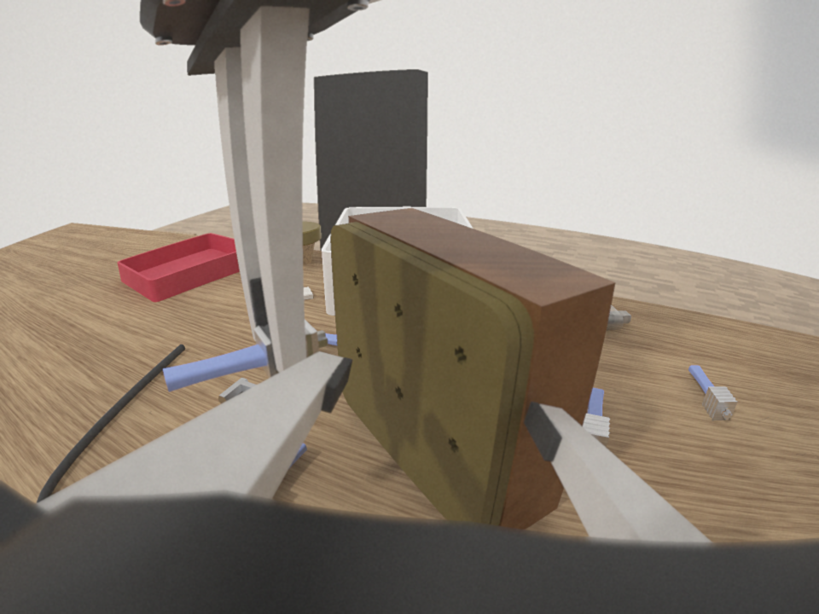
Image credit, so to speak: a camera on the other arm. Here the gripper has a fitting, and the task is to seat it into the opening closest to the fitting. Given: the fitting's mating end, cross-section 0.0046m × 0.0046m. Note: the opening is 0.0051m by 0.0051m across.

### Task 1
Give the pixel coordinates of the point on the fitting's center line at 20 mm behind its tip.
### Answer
(261, 355)

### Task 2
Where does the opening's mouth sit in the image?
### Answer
(398, 311)

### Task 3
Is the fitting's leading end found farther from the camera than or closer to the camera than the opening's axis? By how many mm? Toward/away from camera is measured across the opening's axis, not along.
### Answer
1.5 mm farther

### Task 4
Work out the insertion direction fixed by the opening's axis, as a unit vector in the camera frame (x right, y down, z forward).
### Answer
[0.85, -0.21, 0.48]

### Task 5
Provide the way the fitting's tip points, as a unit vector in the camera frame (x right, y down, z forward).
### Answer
[0.83, -0.21, 0.52]

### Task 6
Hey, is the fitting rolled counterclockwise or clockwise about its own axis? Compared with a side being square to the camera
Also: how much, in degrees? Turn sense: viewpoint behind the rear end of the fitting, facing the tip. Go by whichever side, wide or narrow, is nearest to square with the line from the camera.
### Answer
Can't tell exactly from this view: somewhere between 33 deg clockwise and 2 deg clockwise. I'd look again from closer, or from another side.

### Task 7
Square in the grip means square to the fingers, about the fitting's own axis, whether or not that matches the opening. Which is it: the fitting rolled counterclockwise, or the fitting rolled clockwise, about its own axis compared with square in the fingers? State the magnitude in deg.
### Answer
Hard to tell from this view: somewhere between 10 deg clockwise and 20 deg counterclockwise. A closer look or another angle would help.

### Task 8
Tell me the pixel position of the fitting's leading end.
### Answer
(324, 338)

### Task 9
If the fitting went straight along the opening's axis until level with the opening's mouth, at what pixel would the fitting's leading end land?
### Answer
(398, 319)

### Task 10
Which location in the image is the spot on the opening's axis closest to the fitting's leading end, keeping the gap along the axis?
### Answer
(324, 329)

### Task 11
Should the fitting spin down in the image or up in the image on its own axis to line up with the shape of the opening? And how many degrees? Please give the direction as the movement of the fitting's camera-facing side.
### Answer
Hard to tell from this view: somewhere between 7 deg up and 24 deg down. A closer look or another angle would help.

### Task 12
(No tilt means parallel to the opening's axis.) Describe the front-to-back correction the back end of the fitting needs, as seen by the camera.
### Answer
Leaning away from the camera

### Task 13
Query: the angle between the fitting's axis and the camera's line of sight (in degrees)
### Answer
70

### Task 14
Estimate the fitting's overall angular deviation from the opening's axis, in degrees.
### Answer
3
